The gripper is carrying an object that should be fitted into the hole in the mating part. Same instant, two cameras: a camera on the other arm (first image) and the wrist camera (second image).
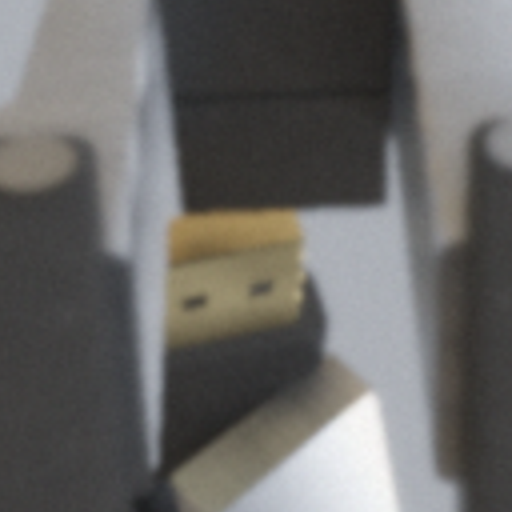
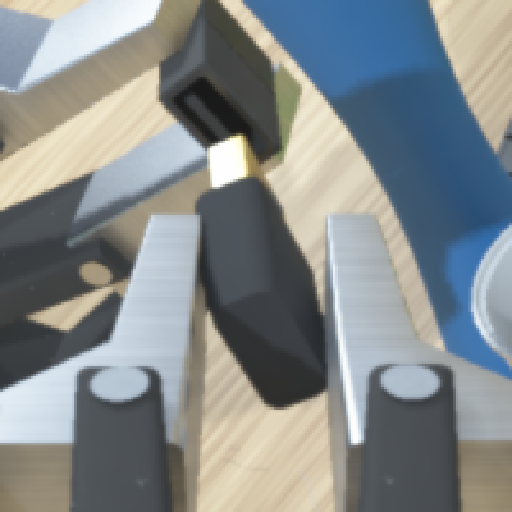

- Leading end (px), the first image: (222, 229)
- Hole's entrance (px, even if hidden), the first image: (283, 169)
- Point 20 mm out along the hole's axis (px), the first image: (288, 318)
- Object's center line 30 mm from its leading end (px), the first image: (213, 427)
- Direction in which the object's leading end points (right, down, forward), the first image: [0.06, -0.65, -0.76]
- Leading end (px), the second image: (246, 180)
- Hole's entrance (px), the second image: (220, 123)
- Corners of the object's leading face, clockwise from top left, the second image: (207, 149), (242, 133), (284, 210), (250, 225)
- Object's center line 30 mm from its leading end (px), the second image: (271, 347)
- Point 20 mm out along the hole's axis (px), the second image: (223, 210)
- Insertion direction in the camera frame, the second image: [-0.04, -0.58, 0.82]
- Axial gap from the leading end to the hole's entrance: 7.2 mm
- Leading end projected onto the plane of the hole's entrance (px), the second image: (244, 151)
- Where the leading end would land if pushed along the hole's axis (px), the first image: (218, 173)
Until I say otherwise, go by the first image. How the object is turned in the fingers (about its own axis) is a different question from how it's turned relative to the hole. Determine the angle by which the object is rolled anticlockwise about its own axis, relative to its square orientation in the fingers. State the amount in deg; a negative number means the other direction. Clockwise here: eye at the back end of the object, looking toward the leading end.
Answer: 24
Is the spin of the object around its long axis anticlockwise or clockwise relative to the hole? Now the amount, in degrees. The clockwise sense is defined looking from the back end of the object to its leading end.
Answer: Clockwise, 14°
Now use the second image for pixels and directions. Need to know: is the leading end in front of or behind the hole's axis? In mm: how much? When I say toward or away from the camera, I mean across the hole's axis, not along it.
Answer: Behind, 3.8 mm
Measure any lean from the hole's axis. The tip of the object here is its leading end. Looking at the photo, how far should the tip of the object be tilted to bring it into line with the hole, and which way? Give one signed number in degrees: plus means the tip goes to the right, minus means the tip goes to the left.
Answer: 3°
